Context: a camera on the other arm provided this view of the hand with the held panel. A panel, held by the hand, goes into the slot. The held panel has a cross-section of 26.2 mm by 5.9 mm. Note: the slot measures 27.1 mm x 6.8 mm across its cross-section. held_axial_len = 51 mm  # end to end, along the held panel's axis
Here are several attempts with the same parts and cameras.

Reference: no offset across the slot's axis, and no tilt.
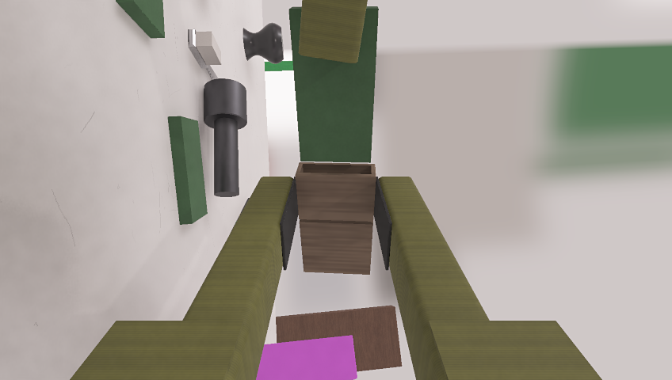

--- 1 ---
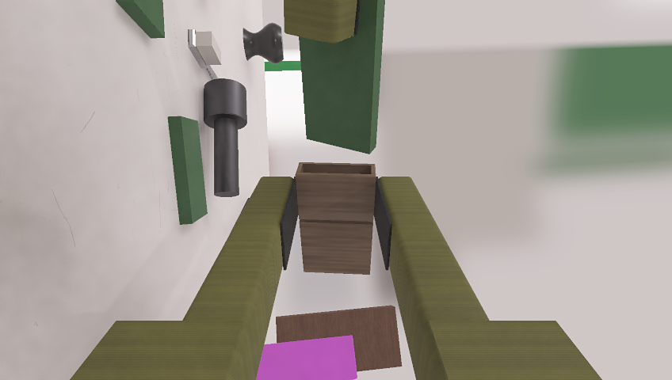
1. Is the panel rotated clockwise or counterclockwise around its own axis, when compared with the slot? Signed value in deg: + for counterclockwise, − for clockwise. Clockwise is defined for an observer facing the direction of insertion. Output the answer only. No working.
-24

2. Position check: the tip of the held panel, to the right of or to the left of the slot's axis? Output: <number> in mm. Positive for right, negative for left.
1.7

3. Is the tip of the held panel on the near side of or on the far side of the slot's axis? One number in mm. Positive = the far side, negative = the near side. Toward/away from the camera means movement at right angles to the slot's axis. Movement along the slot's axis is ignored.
1.8

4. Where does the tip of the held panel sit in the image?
x=340, y=143

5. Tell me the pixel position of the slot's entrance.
x=336, y=168

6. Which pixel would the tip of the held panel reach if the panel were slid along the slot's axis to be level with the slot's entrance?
x=340, y=166

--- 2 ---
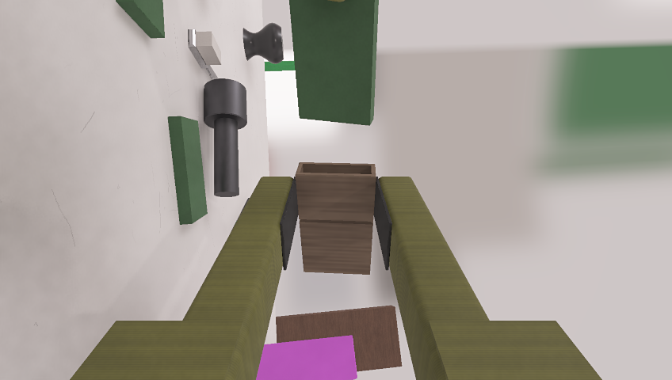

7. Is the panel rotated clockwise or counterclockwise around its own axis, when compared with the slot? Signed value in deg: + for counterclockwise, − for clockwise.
-14

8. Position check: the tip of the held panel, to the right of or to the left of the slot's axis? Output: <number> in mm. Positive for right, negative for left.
0.2

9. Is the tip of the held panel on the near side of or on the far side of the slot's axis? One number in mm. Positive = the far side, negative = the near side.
1.9

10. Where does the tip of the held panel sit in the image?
x=336, y=119

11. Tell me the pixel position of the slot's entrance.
x=336, y=168

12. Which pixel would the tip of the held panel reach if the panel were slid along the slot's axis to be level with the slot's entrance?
x=336, y=166

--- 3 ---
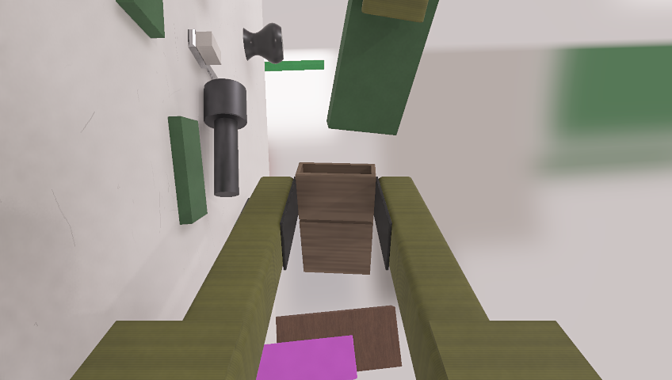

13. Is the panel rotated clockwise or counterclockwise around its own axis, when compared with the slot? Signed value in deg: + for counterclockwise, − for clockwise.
13

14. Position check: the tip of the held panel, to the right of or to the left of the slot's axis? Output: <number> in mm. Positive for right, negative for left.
9.5

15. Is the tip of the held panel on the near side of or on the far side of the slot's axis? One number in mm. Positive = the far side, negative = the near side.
5.1

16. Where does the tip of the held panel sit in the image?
x=361, y=128

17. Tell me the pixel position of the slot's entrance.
x=336, y=168

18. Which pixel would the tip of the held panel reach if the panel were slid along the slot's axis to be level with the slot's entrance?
x=360, y=162
